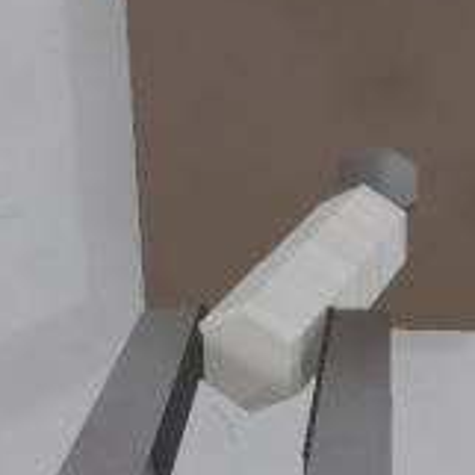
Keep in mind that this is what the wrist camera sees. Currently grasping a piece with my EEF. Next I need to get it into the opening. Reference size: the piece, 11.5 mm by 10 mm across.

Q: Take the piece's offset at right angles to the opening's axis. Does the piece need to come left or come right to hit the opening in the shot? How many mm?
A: Right, 1 mm
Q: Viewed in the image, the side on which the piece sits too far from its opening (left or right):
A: Left
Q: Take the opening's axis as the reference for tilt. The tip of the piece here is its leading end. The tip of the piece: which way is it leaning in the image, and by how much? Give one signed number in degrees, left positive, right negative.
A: -15°
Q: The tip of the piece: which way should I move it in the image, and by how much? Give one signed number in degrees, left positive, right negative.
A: 15°
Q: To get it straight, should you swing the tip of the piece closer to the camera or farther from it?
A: closer
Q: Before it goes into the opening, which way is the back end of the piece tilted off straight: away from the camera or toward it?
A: The back end is tilted 4° toward the camera.
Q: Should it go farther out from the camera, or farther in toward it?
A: Farther out from the camera, 5 mm.
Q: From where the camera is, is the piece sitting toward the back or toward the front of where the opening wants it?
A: front
